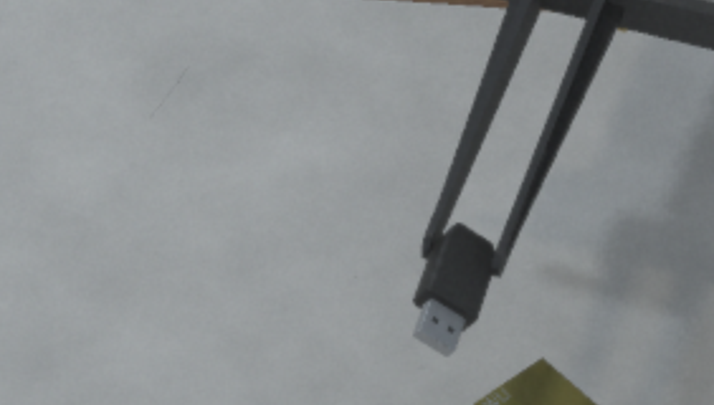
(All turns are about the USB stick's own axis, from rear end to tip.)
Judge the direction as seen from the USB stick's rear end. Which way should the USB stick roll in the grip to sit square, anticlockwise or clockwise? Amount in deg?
31.2 degrees clockwise
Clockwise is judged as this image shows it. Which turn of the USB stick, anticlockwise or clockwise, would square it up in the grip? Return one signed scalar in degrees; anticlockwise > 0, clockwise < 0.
+31.2
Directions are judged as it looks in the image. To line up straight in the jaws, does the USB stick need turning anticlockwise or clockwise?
anticlockwise
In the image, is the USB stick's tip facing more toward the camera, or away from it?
toward
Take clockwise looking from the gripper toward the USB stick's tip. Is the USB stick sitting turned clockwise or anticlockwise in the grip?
anticlockwise
